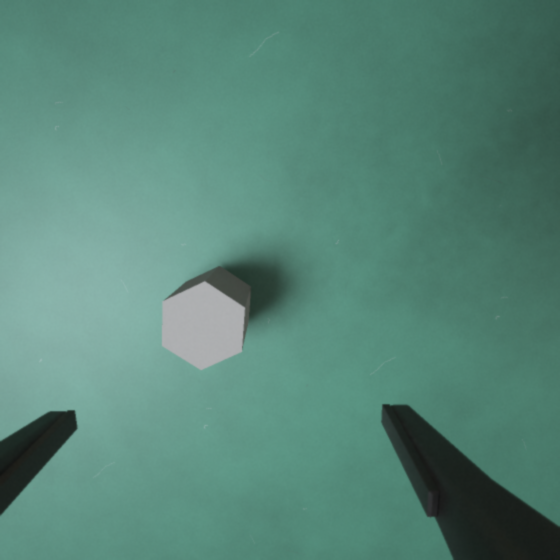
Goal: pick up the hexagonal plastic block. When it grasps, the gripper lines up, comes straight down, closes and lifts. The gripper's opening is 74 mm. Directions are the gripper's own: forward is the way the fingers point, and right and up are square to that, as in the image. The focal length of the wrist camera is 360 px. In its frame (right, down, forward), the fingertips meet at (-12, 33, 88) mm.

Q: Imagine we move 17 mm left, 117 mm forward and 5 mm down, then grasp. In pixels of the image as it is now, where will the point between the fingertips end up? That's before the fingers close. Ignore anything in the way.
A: (225, 304)

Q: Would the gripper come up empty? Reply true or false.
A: false

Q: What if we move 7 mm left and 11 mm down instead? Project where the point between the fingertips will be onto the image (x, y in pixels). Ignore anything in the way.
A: (201, 457)

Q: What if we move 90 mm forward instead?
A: (252, 310)

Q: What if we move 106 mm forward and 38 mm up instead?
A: (252, 230)

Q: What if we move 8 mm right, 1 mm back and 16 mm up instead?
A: (260, 356)

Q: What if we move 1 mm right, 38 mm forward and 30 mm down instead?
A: (248, 429)

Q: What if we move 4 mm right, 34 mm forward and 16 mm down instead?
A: (255, 399)

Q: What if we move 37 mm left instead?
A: (76, 419)

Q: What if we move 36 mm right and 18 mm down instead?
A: (375, 478)
